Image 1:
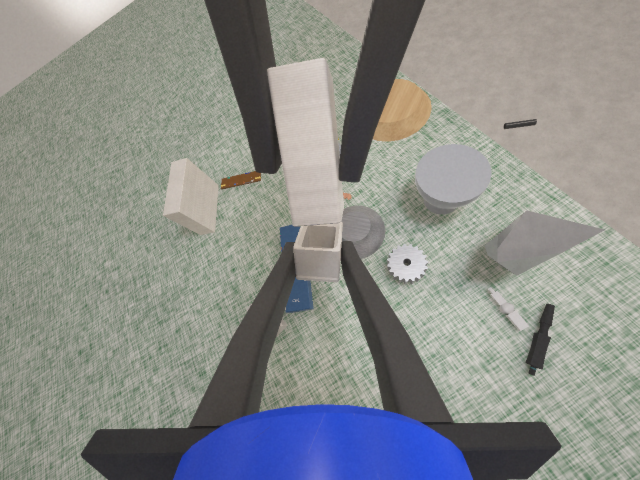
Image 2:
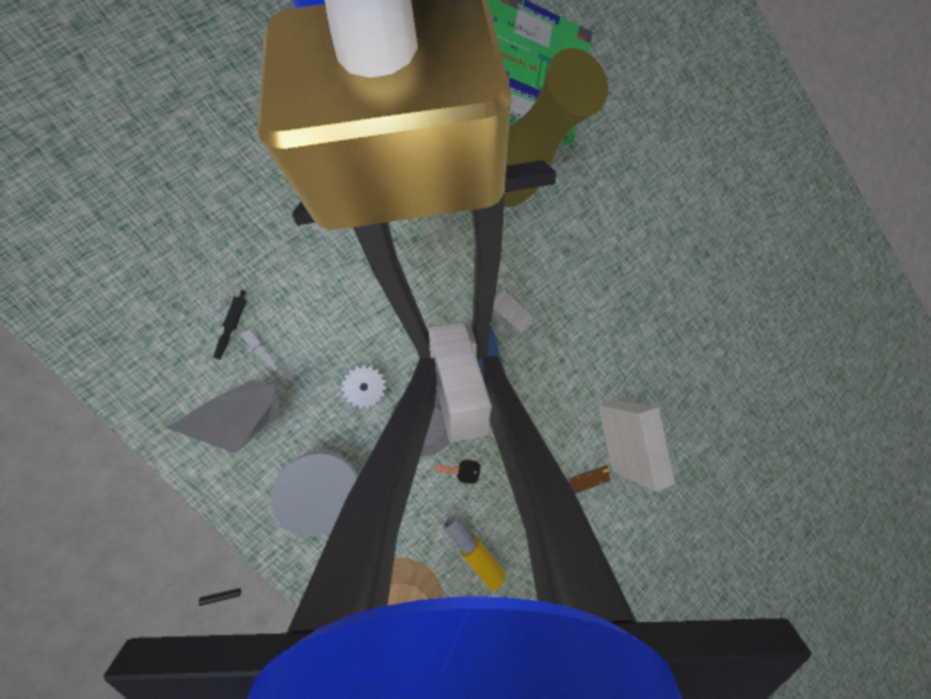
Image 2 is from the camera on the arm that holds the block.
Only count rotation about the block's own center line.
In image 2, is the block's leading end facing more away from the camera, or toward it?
Away
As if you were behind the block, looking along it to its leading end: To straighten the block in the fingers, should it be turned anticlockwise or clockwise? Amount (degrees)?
Anticlockwise, 2.0 deg
